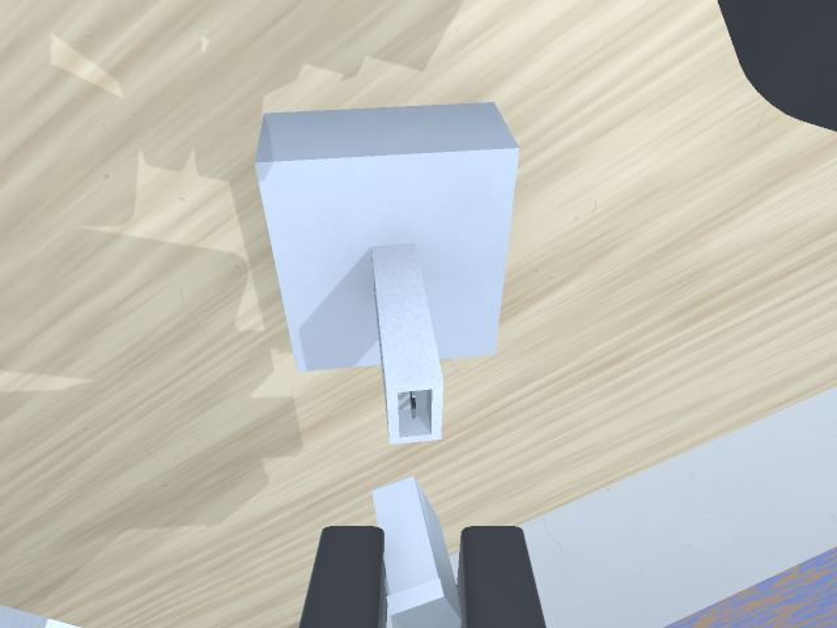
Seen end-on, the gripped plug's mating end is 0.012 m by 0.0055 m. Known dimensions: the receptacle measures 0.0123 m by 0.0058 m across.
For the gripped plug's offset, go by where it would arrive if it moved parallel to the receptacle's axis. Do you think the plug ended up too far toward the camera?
Yes
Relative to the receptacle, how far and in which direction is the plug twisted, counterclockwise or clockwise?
It's twisted 17° counterclockwise.
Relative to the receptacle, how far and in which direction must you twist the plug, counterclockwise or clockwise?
Twist it 17° clockwise.
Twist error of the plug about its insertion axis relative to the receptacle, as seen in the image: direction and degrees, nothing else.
counterclockwise 17°
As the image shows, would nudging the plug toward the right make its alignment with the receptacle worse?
No
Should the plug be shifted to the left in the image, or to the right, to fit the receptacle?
It should be shifted to the right.
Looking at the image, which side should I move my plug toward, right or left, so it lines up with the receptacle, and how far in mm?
Right, 3.0 mm
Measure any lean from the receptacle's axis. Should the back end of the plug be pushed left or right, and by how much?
Left, 5°
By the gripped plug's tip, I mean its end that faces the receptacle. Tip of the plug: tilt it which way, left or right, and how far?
5° to the right
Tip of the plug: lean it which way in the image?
Right
